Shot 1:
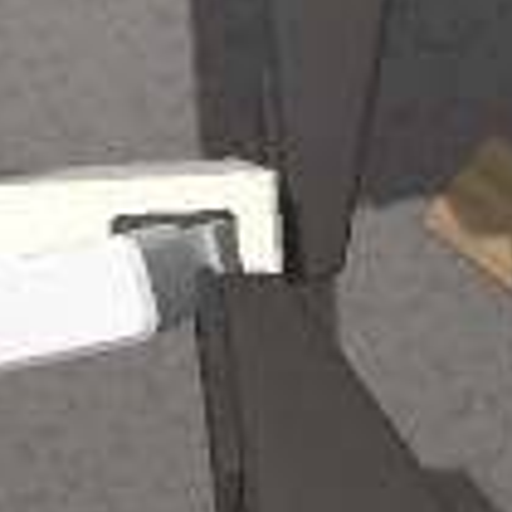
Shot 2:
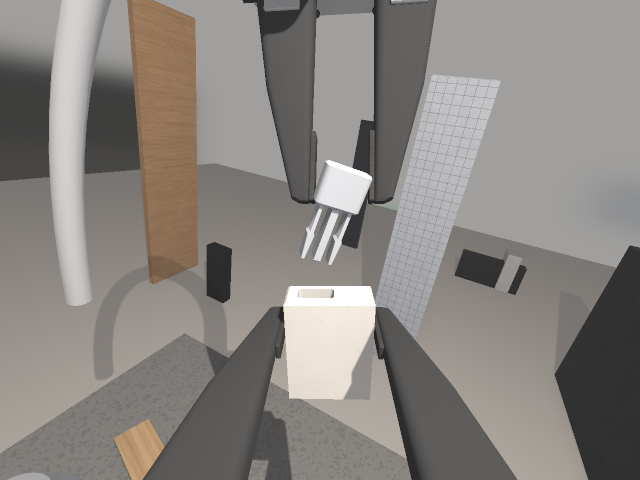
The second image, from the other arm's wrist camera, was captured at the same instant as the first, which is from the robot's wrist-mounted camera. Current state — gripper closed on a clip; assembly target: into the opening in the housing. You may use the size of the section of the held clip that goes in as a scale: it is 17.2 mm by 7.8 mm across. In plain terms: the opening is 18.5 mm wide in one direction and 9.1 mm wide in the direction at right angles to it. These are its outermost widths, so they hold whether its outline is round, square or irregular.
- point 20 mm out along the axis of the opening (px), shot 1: x=182, y=257
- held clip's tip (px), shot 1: x=182, y=260

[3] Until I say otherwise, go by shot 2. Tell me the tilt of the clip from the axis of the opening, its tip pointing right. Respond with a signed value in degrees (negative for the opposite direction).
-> -20.2

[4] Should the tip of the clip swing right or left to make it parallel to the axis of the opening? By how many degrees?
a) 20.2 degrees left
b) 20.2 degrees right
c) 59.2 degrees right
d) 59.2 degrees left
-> b
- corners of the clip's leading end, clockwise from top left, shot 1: x=120, y=243, x=230, y=217, x=246, y=278, x=135, y=302
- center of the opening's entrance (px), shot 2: x=315, y=293

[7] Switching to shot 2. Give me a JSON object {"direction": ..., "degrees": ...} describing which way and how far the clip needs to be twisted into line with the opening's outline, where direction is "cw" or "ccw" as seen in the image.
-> {"direction": "cw", "degrees": 11.3}

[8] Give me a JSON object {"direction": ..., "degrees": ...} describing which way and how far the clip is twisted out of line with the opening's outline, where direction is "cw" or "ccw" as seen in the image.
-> {"direction": "ccw", "degrees": 11.3}
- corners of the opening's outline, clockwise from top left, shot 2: x=298, y=288, x=334, y=288, x=334, y=298, x=296, y=297
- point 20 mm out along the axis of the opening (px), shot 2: x=315, y=257
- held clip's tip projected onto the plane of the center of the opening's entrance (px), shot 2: x=315, y=292

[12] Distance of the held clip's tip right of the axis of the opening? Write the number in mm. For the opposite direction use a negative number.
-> 0.0
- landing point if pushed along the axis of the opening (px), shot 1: x=174, y=247

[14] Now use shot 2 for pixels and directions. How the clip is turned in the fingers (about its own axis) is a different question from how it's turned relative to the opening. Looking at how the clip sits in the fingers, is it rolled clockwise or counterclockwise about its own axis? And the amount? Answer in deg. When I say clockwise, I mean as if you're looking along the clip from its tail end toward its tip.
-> counterclockwise, 15.4 degrees
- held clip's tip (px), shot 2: x=315, y=257
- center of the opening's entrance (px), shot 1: x=174, y=244
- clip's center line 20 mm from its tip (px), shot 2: x=329, y=220
